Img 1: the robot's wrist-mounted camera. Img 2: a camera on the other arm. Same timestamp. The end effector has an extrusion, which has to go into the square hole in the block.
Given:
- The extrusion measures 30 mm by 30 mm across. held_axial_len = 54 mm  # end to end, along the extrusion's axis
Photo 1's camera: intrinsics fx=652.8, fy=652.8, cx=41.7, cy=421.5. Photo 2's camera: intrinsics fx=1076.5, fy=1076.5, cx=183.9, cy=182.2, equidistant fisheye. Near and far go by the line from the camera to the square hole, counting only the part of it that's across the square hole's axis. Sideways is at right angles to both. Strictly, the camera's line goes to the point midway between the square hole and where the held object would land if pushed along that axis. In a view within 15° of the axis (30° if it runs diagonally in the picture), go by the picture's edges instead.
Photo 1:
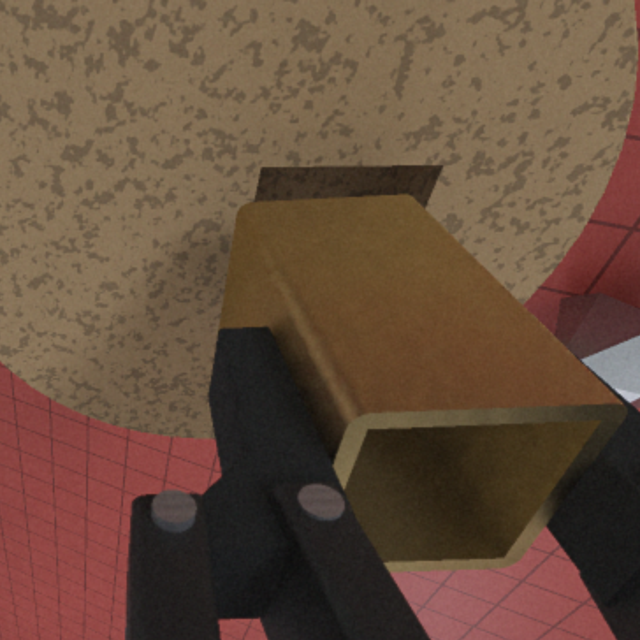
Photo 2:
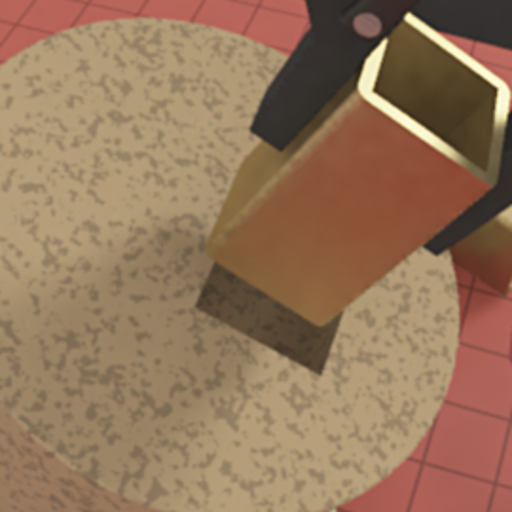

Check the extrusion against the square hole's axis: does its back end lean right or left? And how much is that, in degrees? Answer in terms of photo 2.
3 degrees right
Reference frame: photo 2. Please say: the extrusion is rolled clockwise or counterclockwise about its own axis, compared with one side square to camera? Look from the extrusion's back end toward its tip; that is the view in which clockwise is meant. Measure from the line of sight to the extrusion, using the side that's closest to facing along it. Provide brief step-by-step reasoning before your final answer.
Across its tip, its midline runs from (223, 203) to (339, 278)
Square to the camera, that would run from (233, 189) to (331, 292)
So it's rolled about 19° counterclockwise
So: counterclockwise
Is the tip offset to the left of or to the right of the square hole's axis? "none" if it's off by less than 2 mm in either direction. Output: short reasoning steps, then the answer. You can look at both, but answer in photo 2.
Tip at (282, 241), square hole at (280, 286)
Gap along the axis ≈ 12.9 mm
Pushed straight in, it lands at (257, 268)
Its miss has a component of 28.5 px left
Scale that way ≈ 4.54 px/mm
Offset = 28.5 / 4.54 = 6.3 mm
So: left
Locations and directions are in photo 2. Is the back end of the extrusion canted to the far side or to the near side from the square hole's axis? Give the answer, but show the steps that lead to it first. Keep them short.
If it were straight, the extrusion would be seen about 39° from end-on
It's seen about 46° from end-on
Its back end leans 46 - 39 = 7° to the far side, so its tip points to the near side
So: far side
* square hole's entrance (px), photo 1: (327, 242)
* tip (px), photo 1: (308, 277)
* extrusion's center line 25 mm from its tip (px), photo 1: (357, 359)
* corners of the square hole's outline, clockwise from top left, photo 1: (261, 167), (443, 165), (383, 306), (232, 305)
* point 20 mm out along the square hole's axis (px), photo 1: (351, 306)
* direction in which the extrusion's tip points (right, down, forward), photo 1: [0.00, -0.67, 0.74]
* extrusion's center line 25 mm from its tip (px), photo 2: (349, 177)
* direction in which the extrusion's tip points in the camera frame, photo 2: [-0.46, 0.54, 0.71]
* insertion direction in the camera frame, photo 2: [-0.35, 0.51, 0.78]
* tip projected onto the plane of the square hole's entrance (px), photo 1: (295, 238)
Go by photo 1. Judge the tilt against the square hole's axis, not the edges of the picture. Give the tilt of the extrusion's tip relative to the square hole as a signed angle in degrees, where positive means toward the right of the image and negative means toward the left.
-7°
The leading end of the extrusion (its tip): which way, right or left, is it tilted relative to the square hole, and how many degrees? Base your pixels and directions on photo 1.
Left, 7°
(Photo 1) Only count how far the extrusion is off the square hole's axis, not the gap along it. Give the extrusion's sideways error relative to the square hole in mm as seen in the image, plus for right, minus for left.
-5.0 mm
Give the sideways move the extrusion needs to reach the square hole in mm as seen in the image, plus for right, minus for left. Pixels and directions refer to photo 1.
+5.0 mm
